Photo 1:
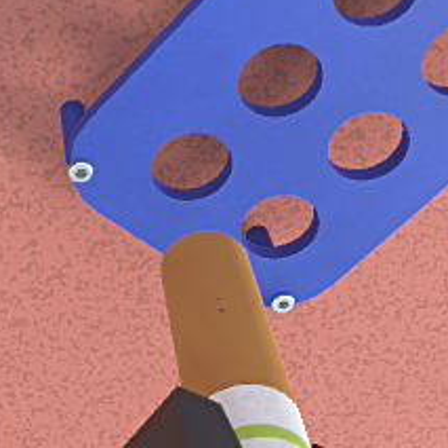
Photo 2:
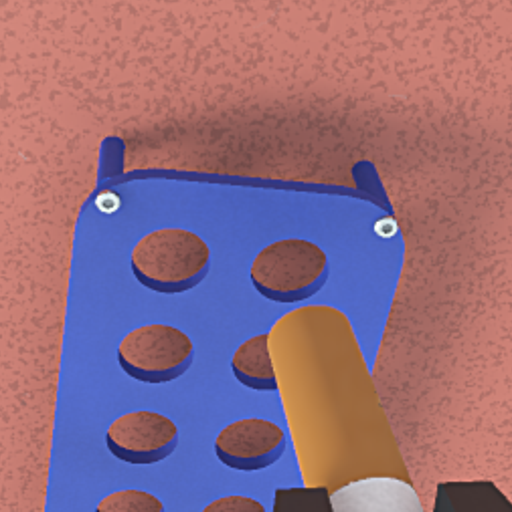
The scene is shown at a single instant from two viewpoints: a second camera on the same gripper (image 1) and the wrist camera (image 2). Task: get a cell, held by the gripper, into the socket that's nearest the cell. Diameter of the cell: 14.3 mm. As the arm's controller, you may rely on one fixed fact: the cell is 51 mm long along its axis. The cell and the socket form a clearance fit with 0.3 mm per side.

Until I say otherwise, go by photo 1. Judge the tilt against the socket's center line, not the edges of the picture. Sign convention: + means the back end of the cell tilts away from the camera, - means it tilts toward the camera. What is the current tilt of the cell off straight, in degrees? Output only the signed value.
-6
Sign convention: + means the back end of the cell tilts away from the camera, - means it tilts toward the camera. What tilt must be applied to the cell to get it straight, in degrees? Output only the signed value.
+6
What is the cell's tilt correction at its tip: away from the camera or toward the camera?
The tip needs 6° toward the camera.
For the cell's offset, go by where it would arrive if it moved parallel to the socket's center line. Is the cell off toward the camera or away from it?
away
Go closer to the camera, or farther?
Closer.
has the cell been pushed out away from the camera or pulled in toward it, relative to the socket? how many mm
pushed out away from the camera, 2.6 mm
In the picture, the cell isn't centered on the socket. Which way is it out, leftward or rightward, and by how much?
Leftward, 2.7 mm
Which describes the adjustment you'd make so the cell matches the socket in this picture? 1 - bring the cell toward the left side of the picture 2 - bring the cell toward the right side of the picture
2
